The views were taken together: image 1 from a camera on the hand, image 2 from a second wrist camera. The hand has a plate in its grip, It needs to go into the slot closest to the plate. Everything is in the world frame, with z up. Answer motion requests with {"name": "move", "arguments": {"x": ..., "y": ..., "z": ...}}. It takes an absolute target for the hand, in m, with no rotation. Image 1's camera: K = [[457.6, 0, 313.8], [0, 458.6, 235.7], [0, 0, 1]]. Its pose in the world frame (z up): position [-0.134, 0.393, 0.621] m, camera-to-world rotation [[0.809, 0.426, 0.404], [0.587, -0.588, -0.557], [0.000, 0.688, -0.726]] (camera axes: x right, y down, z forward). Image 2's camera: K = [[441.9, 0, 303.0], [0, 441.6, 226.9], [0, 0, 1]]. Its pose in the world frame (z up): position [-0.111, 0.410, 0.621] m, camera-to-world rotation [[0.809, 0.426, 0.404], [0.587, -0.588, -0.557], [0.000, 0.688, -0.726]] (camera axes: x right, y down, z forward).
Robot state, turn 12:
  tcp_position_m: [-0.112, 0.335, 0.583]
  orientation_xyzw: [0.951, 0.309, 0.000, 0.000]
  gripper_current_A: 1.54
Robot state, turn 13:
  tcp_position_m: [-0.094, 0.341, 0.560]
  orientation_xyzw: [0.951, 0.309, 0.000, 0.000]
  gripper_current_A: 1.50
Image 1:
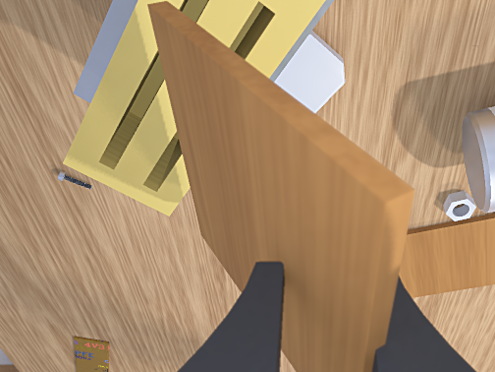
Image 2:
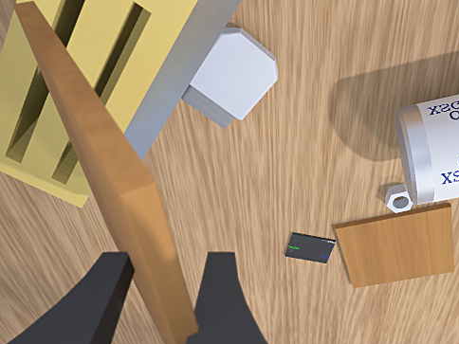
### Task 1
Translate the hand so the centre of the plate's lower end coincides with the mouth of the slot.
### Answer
{"name": "move", "arguments": {"x": -0.094, "y": 0.344, "z": 0.549}}
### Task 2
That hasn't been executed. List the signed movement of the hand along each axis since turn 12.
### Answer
[0.018, 0.006, -0.023]
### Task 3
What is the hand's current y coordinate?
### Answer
0.341
